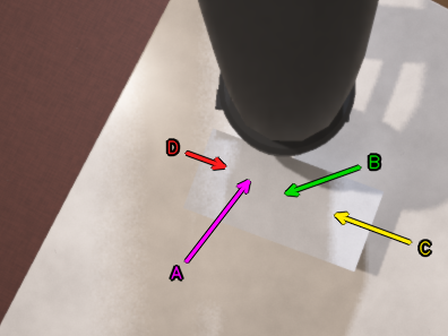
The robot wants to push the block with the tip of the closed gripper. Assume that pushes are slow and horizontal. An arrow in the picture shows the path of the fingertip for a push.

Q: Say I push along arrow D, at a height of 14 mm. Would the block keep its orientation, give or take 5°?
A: Yes
